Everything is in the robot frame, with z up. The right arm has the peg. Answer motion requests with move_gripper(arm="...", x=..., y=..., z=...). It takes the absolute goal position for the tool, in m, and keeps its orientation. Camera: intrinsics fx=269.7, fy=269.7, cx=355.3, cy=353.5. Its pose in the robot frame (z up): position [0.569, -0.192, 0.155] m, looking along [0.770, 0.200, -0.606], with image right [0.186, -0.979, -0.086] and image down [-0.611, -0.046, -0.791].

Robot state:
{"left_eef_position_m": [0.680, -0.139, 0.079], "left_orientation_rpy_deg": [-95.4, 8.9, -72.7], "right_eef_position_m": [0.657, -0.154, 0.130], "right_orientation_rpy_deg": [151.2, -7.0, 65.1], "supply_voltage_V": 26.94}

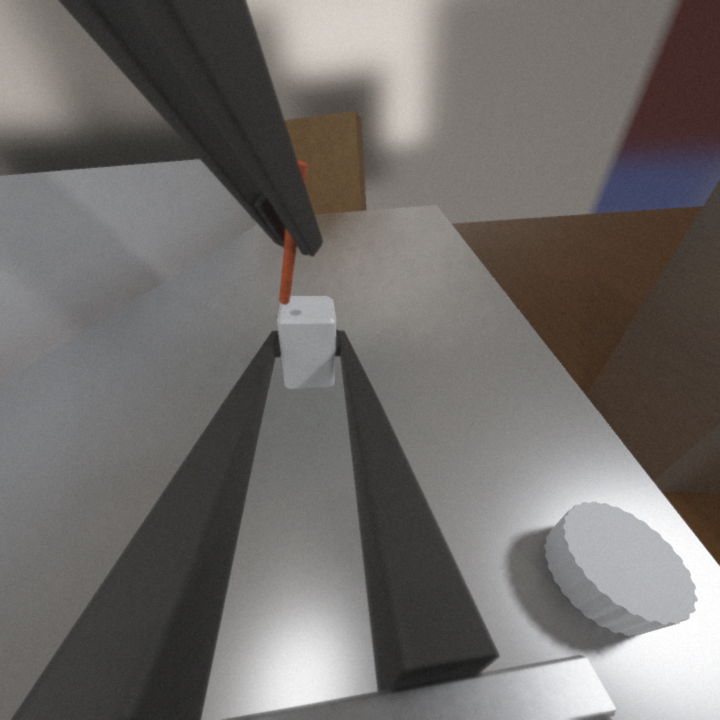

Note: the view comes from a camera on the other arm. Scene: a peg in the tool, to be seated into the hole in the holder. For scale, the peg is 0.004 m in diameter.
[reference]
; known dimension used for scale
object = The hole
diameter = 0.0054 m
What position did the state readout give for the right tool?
[0.657, -0.154, 0.130]
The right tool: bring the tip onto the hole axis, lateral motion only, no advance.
move_gripper(arm="right", x=0.668, y=-0.154, z=0.130)
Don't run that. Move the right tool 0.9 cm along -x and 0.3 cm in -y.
move_gripper(arm="right", x=0.648, y=-0.157, z=0.130)
